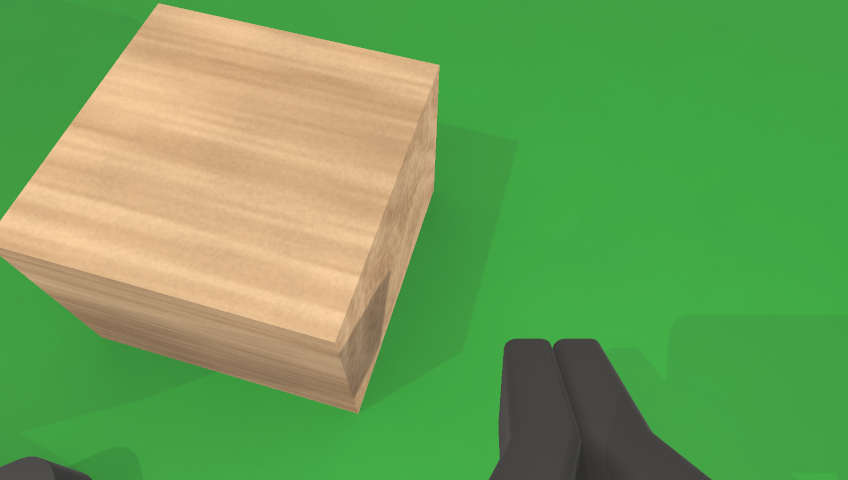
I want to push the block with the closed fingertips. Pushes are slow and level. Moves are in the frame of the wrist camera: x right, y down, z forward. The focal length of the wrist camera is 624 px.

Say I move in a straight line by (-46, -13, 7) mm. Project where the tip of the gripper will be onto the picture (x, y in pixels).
(299, 312)

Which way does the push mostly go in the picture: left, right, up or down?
left

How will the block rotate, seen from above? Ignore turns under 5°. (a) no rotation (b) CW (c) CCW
b
